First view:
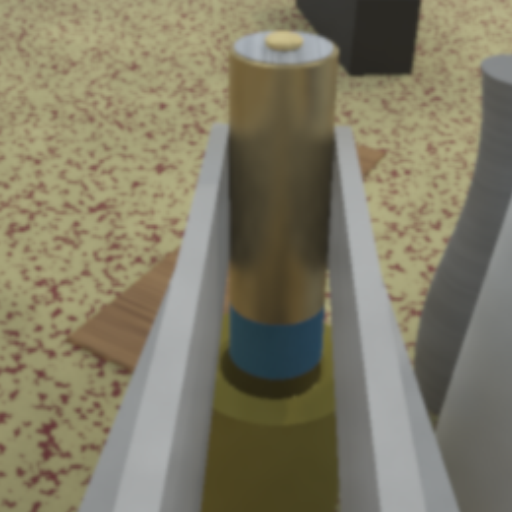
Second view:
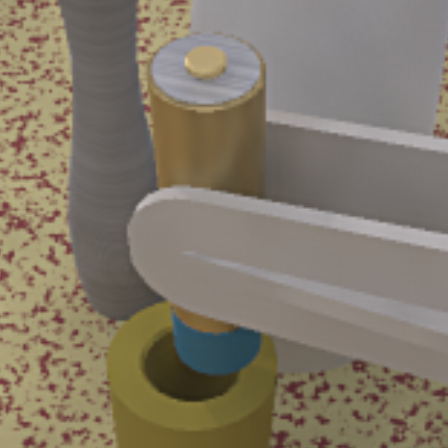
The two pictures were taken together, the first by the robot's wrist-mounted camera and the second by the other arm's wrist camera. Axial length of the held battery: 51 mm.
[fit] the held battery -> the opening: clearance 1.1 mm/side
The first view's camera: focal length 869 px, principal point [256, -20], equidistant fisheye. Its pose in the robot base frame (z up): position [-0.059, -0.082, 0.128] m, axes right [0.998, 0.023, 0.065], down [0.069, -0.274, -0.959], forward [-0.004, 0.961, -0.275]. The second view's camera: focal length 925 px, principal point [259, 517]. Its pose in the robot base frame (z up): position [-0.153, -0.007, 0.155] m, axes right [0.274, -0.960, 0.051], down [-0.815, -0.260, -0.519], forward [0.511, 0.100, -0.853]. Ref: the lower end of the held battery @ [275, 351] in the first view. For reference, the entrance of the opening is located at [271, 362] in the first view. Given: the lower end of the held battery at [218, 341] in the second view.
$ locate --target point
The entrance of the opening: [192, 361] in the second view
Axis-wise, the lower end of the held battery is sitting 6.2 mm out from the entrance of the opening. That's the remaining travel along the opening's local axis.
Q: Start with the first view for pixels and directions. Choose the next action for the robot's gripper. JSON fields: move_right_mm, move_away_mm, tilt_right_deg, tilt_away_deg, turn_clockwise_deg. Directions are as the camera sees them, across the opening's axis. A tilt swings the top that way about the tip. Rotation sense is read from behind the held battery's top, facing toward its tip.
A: {"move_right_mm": -0.5, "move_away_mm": 4.4, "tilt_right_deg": 3, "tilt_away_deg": -1, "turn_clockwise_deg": 0}
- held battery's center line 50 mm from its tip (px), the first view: [283, 46]
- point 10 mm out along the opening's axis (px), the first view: [275, 315]
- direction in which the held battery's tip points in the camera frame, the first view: [-0.01, 0.97, 0.25]
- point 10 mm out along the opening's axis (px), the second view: [192, 320]
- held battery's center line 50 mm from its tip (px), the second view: [206, 67]
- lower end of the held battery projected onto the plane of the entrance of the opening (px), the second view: [217, 366]
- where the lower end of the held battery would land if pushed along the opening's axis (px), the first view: [272, 380]
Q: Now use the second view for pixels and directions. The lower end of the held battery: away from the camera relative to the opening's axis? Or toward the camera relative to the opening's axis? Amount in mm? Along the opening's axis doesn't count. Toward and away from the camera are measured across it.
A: toward, 1.1 mm
